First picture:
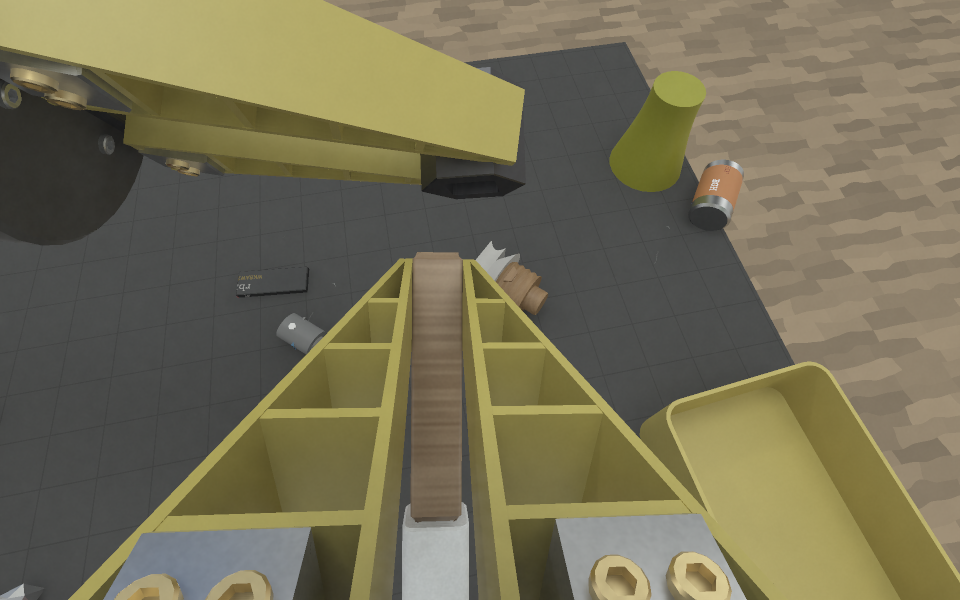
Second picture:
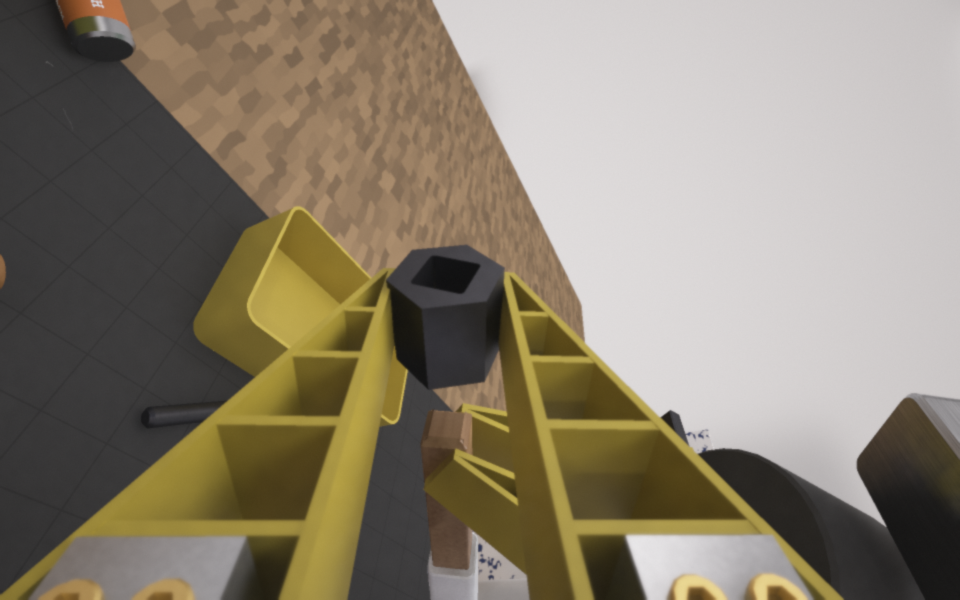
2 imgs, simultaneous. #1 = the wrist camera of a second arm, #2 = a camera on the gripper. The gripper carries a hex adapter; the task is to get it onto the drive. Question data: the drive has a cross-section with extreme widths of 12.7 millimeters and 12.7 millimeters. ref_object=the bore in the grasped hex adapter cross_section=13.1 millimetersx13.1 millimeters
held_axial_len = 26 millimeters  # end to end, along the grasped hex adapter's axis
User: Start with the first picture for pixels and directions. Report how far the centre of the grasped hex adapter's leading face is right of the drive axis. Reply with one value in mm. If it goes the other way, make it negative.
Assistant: 9.2
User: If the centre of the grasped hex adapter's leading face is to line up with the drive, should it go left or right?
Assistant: left
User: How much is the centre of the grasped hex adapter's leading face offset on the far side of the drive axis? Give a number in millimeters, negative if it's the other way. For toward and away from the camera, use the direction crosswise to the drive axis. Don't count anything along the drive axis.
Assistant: 0.4
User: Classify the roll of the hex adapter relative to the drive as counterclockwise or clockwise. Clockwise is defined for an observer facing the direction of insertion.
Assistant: clockwise
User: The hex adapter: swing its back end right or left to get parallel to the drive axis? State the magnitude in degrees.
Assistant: 2 degrees right
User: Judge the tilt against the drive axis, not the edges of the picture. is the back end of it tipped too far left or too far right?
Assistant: left
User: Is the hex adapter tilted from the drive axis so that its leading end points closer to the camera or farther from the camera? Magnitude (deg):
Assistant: 1 degree farther
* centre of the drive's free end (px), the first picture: (437, 254)
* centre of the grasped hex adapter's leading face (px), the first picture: (472, 188)
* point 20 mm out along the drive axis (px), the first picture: (438, 178)
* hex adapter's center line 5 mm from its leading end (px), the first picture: (472, 169)
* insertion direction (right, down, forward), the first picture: [-0.01, 1.00, -0.01]
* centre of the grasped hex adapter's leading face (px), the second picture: (449, 353)
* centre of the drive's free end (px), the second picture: (446, 424)
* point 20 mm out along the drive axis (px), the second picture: (444, 370)
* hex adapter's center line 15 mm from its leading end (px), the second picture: (447, 309)
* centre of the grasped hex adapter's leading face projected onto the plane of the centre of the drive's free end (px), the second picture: (451, 399)
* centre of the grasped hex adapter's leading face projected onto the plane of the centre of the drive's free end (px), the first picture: (472, 254)
